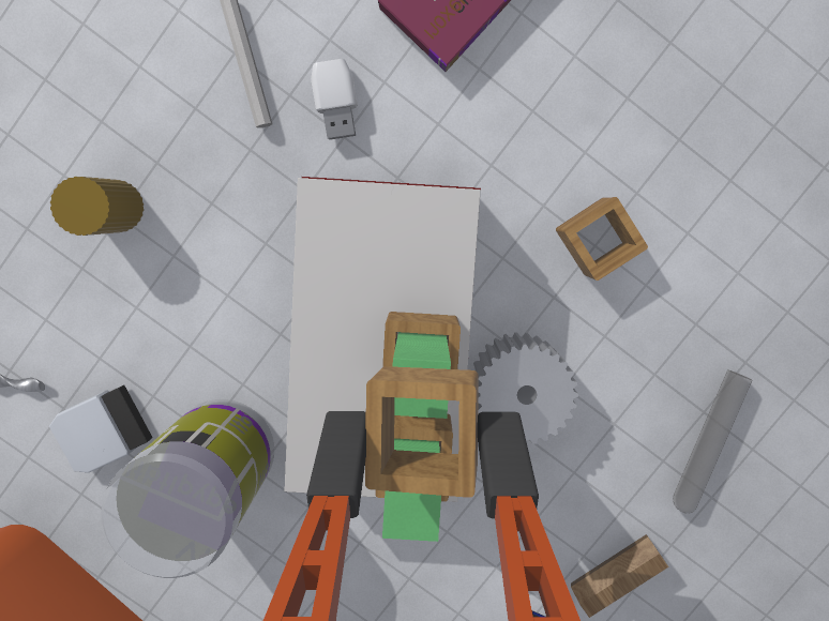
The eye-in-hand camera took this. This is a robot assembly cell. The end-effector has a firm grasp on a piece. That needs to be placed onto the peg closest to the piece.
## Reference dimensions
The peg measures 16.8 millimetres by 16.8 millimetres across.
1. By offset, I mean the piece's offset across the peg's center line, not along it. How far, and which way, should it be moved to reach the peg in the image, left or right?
2.3 mm left
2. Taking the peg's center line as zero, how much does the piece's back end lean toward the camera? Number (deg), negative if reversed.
+5
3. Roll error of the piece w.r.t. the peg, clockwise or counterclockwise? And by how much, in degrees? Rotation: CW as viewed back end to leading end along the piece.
3° counterclockwise
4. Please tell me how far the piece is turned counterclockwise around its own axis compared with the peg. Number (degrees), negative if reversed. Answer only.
+3
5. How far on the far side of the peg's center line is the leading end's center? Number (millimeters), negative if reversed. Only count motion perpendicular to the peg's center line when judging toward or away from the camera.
+2.8
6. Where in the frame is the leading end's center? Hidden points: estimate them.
(428, 417)
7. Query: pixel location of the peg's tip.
(420, 388)
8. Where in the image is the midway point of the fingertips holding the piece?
(423, 422)
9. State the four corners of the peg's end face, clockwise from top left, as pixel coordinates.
(393, 359), (450, 362), (446, 418), (389, 415)
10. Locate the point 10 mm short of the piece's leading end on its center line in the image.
(423, 430)
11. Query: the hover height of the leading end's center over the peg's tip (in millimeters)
13.4
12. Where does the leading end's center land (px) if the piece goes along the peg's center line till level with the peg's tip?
(428, 398)
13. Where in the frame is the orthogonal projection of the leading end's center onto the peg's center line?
(419, 407)
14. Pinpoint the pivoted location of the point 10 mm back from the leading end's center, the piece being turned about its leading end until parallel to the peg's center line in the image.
(428, 434)
